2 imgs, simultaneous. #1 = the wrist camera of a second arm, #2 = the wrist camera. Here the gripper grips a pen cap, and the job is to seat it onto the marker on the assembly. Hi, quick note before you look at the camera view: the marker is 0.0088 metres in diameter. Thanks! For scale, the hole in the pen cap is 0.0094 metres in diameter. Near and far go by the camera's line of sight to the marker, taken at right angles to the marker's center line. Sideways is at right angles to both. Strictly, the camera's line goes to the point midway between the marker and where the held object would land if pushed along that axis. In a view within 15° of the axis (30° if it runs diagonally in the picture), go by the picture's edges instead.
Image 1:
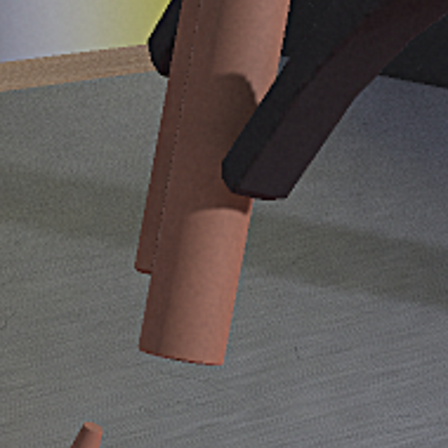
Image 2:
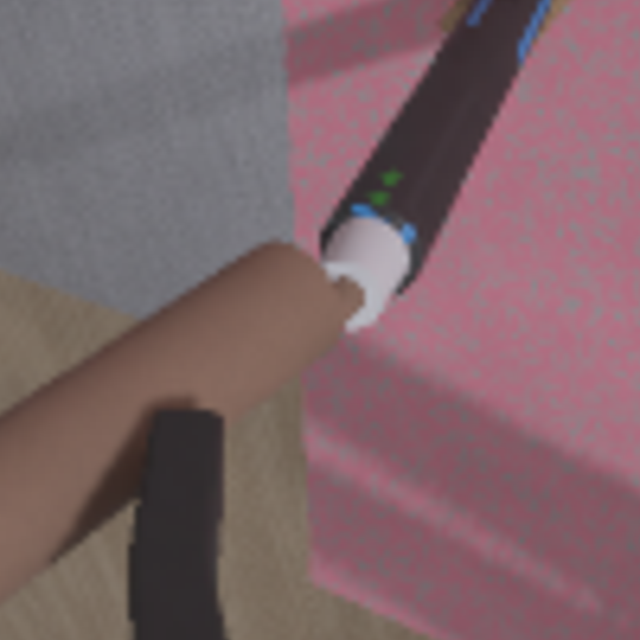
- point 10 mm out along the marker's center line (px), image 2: [298, 377]

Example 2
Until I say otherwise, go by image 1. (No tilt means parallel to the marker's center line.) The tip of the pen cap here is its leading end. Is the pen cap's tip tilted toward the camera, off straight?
Yes.

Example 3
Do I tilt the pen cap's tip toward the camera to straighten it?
No.

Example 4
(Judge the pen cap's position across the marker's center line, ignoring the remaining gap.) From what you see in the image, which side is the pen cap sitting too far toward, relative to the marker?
The right

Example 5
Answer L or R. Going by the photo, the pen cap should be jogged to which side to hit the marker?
L
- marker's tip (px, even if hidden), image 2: [328, 324]
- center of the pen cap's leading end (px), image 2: [292, 298]

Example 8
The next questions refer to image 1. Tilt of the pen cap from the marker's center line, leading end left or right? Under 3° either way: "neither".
right

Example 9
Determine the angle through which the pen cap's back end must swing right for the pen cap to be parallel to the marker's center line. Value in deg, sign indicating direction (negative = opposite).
+11
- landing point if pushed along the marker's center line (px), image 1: [150, 431]

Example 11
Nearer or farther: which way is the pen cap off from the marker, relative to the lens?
Farther

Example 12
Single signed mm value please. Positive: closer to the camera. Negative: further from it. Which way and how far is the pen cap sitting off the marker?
-5.9
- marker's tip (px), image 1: [93, 427]
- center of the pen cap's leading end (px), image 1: [180, 357]
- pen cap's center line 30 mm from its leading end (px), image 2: [64, 461]
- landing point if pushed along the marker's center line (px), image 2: [328, 241]
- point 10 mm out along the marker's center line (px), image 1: [119, 360]
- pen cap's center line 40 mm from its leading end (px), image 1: [234, 59]
